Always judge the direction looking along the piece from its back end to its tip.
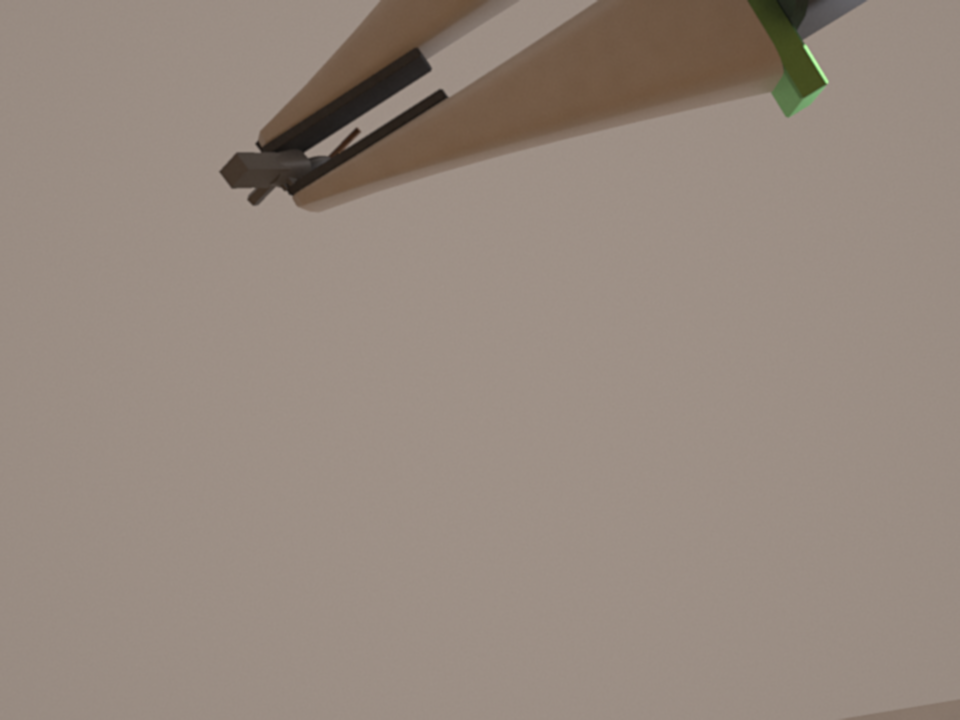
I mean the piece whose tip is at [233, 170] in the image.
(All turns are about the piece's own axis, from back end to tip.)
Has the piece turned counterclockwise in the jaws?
no
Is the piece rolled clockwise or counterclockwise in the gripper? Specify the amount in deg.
clockwise, 7°
